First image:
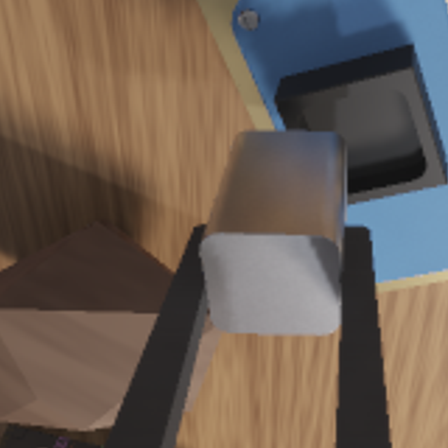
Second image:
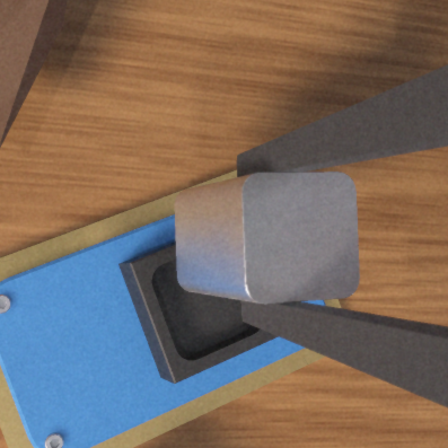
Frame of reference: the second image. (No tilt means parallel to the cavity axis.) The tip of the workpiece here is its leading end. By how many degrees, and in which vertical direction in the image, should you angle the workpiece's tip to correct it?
3° down
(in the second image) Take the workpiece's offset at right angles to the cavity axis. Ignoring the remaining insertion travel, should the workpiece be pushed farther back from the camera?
Yes.
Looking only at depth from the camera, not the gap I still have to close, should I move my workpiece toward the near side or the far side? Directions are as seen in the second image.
Toward the far side.
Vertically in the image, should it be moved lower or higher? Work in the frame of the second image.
Lower
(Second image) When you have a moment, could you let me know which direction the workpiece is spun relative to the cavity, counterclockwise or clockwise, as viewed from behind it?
Clockwise
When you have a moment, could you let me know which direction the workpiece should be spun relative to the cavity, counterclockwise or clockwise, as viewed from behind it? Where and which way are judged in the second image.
Counterclockwise
